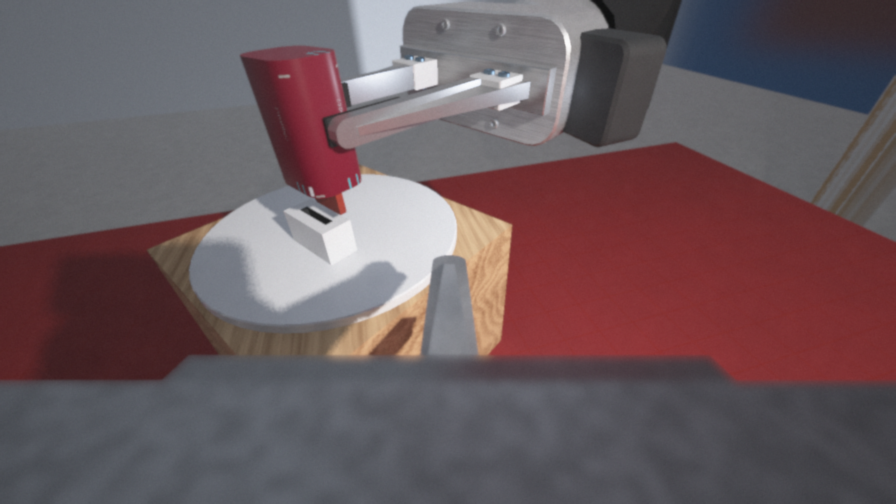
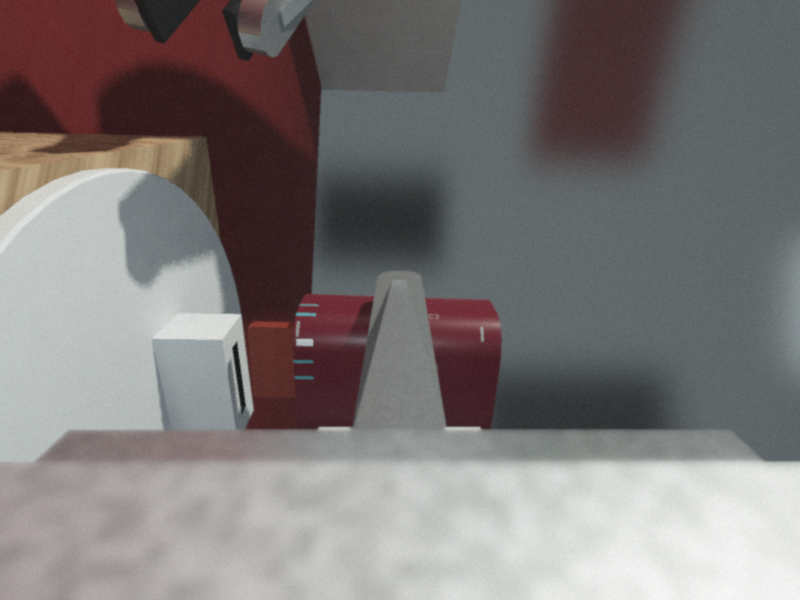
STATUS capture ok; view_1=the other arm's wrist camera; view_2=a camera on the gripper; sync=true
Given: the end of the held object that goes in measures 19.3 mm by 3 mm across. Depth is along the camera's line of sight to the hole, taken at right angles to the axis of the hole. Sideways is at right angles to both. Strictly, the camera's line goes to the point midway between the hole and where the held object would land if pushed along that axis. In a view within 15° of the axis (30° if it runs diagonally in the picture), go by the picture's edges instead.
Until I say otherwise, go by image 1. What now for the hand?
Move the held object 6.9 mm to the left and 5.4 mm further from the camera. Then guide it straight in.
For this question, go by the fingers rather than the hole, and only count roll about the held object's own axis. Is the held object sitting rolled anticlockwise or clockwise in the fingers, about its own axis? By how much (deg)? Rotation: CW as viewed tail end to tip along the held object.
0°
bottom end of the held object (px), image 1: [331, 207]
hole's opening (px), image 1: [315, 215]
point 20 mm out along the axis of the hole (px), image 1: [303, 173]
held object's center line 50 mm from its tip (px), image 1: [294, 78]
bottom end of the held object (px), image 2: [252, 359]
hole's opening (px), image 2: [239, 378]
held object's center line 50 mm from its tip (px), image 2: [455, 365]
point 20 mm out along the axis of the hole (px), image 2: [316, 379]
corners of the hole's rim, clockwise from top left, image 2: [237, 340], [246, 406], [241, 415], [232, 348]
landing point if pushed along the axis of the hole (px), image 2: [230, 359]
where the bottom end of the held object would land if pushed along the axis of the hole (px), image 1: [333, 217]
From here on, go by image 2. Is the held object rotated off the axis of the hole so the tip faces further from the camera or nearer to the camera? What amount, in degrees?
nearer, 1°
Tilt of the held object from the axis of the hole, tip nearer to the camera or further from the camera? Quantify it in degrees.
nearer, 1°
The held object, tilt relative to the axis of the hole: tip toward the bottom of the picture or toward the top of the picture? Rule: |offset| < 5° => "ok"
ok
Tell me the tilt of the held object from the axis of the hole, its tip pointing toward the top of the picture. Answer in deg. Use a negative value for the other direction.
1
